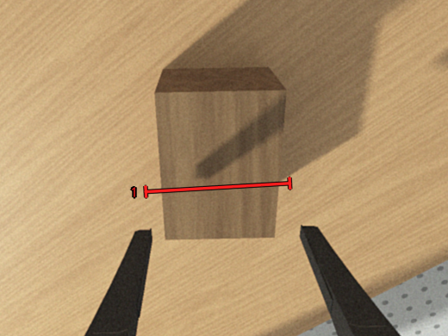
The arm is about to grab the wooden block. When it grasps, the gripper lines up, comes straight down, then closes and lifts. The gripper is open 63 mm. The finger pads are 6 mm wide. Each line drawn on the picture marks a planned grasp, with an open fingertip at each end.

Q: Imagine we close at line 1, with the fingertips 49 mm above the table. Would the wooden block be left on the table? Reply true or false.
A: true
